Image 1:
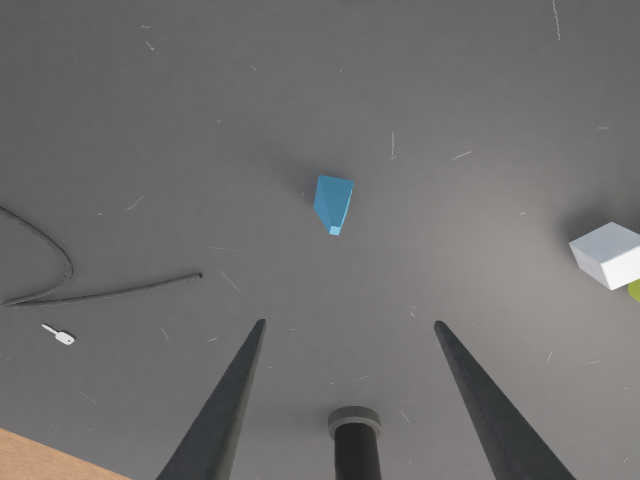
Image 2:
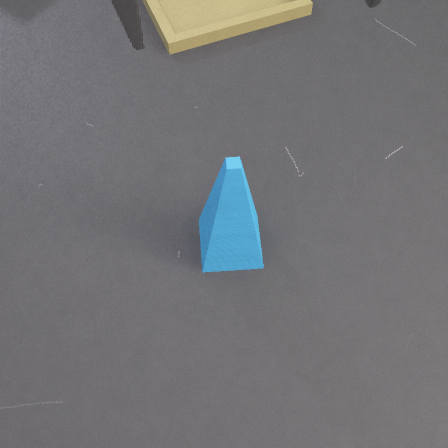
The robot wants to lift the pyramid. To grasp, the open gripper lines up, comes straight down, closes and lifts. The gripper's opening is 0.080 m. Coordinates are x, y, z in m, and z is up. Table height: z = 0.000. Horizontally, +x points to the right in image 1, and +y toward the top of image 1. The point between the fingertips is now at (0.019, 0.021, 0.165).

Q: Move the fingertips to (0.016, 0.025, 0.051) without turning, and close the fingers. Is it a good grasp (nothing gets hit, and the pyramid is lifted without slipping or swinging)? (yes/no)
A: yes

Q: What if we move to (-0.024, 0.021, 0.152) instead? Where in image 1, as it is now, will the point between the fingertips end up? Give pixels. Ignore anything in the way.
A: (265, 303)

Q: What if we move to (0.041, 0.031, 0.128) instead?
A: (384, 264)

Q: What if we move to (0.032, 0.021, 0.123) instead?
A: (366, 272)
